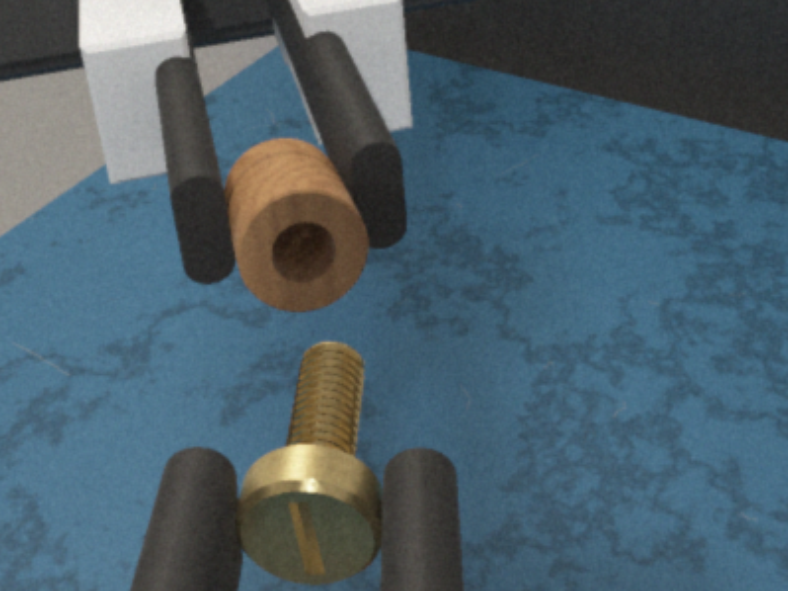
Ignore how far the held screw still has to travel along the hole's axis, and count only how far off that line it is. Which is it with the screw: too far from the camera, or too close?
Too far from the camera, 4.8 mm.

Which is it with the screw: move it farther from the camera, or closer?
Move it closer to the camera, 4.8 mm.

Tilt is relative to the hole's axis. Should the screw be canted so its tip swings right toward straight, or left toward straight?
Left

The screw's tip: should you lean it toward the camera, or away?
away

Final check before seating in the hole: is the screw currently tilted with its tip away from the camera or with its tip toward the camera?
It is tilted with its tip 8.4° toward the camera.

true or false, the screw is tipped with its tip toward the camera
true
